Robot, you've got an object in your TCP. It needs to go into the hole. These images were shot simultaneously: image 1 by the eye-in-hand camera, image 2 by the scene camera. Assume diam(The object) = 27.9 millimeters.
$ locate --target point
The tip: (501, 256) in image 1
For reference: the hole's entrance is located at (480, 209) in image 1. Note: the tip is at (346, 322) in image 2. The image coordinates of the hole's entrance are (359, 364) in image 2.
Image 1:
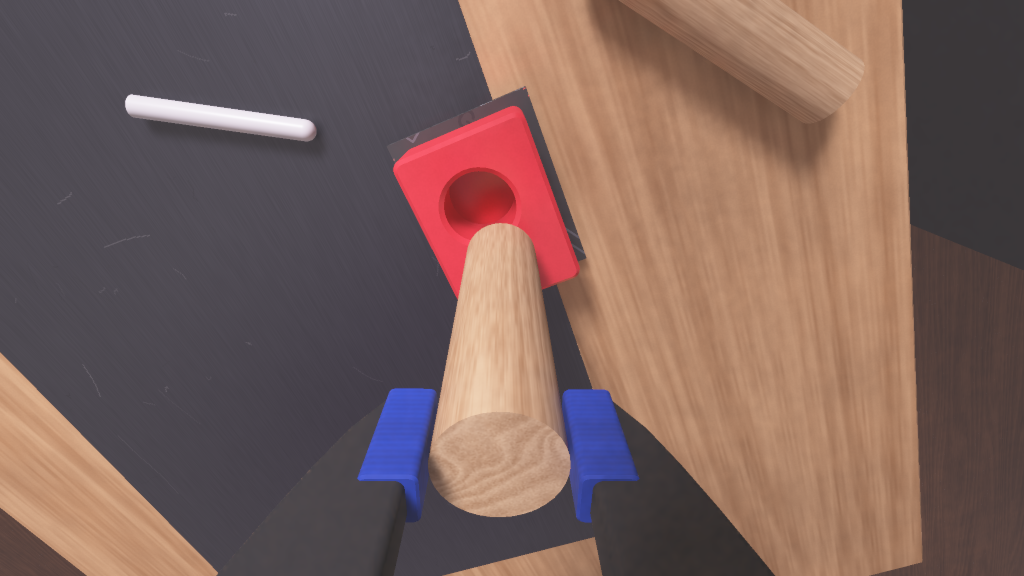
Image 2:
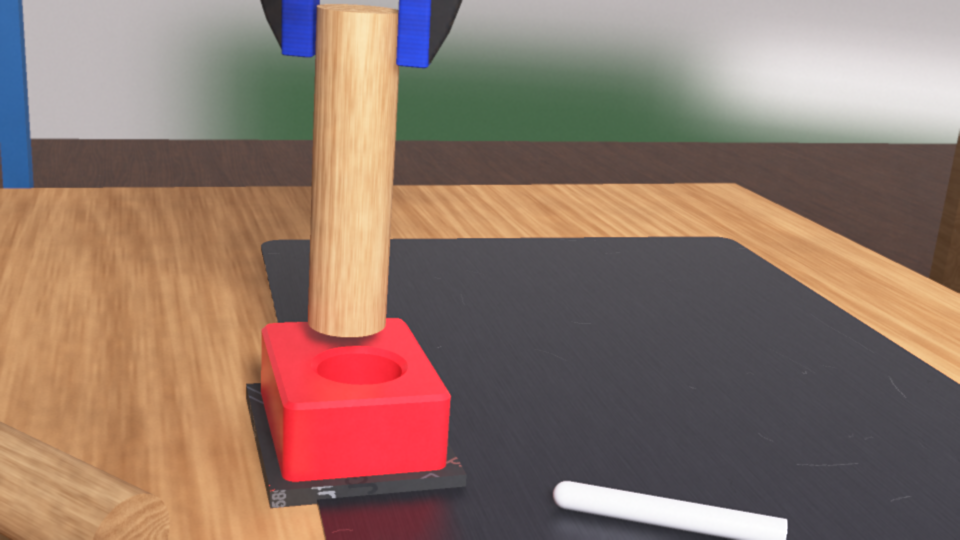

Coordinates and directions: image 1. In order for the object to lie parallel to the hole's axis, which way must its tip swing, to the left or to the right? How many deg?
left, 0.4°
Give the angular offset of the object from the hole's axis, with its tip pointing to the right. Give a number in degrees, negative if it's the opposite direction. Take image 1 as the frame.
0.4
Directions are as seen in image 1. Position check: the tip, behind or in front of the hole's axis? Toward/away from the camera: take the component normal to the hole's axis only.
behind
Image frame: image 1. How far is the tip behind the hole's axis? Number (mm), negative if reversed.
16.6
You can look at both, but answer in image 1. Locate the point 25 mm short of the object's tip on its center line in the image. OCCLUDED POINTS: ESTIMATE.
(501, 282)
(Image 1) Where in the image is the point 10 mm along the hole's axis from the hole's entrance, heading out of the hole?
(479, 216)
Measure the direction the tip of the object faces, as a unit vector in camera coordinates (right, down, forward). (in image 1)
[-0.02, -0.43, 0.90]
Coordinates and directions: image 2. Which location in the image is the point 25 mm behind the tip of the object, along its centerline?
(349, 256)
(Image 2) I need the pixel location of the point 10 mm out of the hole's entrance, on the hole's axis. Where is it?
(360, 337)
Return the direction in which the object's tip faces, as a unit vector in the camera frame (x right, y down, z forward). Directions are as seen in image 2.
[-0.08, 0.95, 0.31]
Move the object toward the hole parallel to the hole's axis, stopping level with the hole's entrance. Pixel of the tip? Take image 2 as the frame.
(346, 344)
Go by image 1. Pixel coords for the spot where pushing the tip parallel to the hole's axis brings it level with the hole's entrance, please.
(501, 248)
